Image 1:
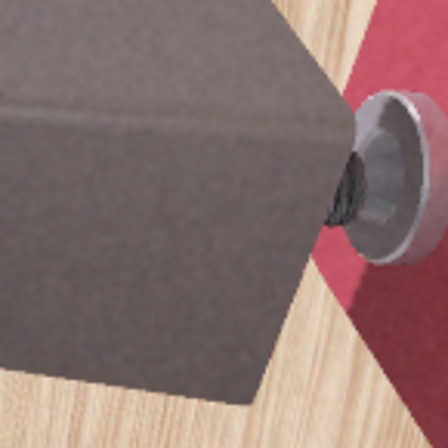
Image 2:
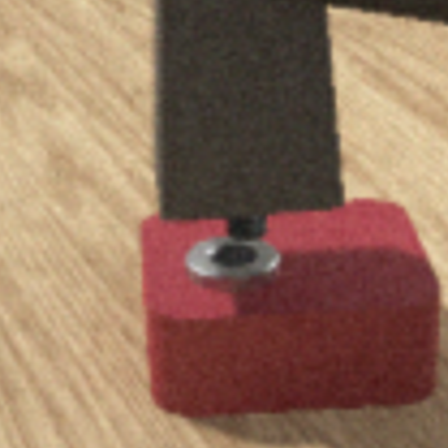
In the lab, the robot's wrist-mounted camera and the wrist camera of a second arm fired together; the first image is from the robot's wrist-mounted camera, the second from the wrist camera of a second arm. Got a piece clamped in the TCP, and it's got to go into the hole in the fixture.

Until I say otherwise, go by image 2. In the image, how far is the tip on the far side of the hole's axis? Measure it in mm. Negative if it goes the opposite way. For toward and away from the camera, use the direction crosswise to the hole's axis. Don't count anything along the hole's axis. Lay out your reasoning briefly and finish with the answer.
Image 2: tip at (247, 232), hole at (232, 255)
Image 1: tip at (348, 188), hole at (377, 176)
Let g be the gap along the axis, d the offset away from image 2's camera, and s the offset to the right in image 2
s ≈ 2.7 mm
In image 2 it looks 4.0 mm out along the axis: 0.9 g + 0.45 d = 4.0
In image 1 it looks 1.3 mm across the axis (down is positive): -0.8 d + 0.6 s = 1.3
Solving: g = 4.2 mm, d = 0.4 mm
Answer: 0.4
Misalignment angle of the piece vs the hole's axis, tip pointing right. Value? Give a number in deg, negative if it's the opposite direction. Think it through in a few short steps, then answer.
Tip at (247, 232)
30 mm back along its center line: (240, 78)
If it were straight, that would be at (245, 78)
The difference has a component of 5.4 px left
At about 5.71 px/mm, that's 5.4 / 5.71 = 0.9 mm
Its rear end leans asin(0.9 / 30) = 2° that way, so its tip points right
Answer: 2
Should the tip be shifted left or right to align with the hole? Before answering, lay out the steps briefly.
Tip at (247, 232), hole at (232, 255)
Gap along the axis ≈ 4.3 mm
Pushed straight in, it lands at (247, 253)
Its miss has a component of 14.8 px right
Scale that way ≈ 5.41 px/mm
Offset = 14.8 / 5.41 = 2.7 mm
Answer: left
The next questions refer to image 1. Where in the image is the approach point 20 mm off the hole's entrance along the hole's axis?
(185, 166)
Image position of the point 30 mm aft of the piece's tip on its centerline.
(50, 164)
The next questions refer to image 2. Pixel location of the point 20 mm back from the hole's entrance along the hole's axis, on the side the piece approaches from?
(231, 155)
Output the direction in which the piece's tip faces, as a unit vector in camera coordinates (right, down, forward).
[0.07, 0.89, 0.45]
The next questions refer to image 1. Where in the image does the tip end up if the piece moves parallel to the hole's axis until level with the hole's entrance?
(389, 190)
